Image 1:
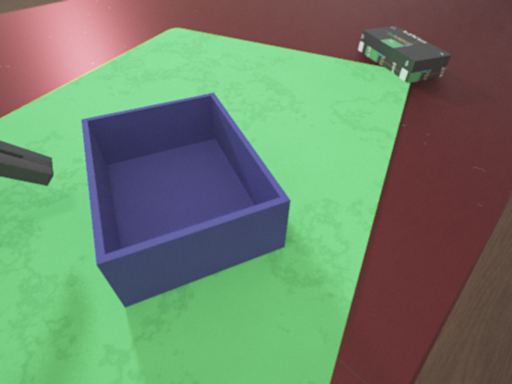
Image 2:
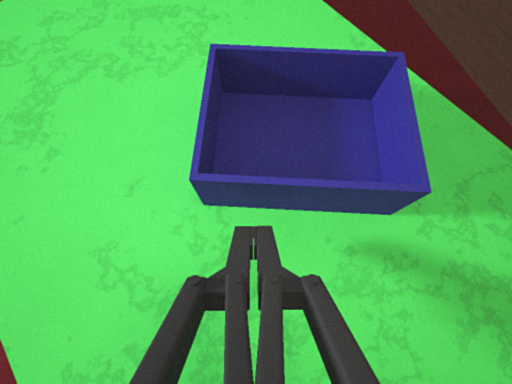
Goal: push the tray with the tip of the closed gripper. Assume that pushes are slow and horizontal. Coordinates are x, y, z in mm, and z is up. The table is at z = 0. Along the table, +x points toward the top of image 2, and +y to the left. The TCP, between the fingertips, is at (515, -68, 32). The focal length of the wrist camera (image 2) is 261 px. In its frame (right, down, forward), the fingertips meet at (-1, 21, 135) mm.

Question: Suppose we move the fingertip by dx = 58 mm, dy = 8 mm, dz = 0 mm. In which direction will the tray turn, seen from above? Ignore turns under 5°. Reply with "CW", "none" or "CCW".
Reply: CW
